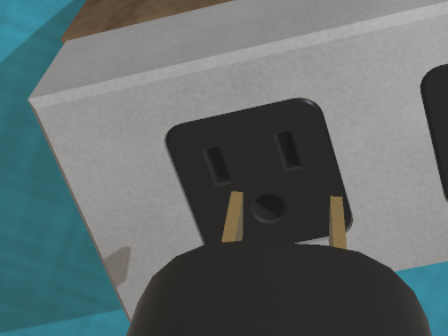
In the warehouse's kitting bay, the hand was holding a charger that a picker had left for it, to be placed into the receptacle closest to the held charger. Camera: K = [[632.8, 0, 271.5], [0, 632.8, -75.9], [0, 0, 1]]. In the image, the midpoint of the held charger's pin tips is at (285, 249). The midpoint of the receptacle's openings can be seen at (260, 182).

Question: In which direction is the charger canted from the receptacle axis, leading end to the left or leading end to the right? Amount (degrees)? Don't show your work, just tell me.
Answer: Right, 2 degrees

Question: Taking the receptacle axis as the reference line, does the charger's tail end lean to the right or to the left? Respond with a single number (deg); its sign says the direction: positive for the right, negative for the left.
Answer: -2

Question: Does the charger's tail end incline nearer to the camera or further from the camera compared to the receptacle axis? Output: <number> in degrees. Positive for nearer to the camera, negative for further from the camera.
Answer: 9

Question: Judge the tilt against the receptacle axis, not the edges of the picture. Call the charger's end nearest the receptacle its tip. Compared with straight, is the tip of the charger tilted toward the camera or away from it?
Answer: The tip is tilted 9° away from the camera.

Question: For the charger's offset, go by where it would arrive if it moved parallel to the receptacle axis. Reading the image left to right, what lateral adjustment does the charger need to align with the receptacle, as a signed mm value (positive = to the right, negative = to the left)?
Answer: -4 mm

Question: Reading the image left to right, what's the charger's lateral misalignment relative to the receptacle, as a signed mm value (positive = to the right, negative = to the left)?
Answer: +4 mm

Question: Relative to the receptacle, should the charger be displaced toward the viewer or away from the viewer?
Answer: Away from the viewer

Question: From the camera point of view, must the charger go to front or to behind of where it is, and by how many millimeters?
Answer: To behind, 11 mm

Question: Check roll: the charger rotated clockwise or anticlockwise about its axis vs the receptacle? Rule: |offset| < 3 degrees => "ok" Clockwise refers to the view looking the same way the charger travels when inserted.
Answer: Clockwise

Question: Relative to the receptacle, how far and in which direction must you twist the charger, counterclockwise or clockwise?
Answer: Twist it 16° counterclockwise.

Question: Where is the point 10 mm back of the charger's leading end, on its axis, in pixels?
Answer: (282, 308)

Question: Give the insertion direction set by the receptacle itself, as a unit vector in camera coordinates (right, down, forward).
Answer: [0.02, -0.32, 0.95]

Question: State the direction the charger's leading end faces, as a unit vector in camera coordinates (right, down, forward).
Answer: [0.05, -0.17, 0.98]

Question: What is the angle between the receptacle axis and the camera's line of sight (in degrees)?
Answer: 41 degrees

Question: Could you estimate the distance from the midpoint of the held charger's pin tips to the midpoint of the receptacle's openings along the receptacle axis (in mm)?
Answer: 26 mm

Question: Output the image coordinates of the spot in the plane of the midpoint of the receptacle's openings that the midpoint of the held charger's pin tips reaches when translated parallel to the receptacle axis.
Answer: (284, 128)

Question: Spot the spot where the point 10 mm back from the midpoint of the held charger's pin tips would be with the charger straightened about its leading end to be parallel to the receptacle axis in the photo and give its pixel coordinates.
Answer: (285, 319)

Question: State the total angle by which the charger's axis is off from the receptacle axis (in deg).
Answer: 9 degrees
